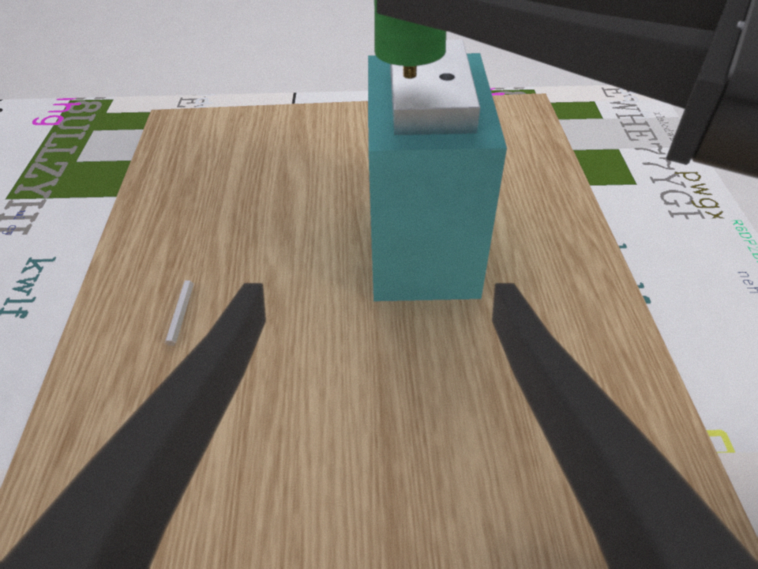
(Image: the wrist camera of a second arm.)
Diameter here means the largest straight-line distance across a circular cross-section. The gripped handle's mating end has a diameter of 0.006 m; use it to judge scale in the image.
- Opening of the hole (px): (447, 76)
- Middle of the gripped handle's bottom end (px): (409, 76)
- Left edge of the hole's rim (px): (438, 76)
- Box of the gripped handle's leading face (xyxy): [402, 73, 416, 79]
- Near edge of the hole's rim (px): (447, 80)
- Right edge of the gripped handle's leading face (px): (416, 76)
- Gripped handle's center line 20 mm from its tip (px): (410, 26)
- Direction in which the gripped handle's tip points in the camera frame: [0.03, 0.71, 0.70]
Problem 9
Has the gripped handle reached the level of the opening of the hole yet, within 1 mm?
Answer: No
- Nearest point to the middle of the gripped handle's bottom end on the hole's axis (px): (447, 64)
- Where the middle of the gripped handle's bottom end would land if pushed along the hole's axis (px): (409, 88)
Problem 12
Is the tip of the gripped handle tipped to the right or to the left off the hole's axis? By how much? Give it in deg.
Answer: Right, 1 deg
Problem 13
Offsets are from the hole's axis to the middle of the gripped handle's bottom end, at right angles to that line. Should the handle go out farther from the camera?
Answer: Yes
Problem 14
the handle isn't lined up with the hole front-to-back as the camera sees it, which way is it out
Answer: forward, toward the camera
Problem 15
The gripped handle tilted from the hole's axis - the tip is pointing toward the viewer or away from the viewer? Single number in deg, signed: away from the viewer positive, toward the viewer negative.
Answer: -3
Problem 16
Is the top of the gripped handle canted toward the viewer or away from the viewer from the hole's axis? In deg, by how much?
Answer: Away, 3 deg
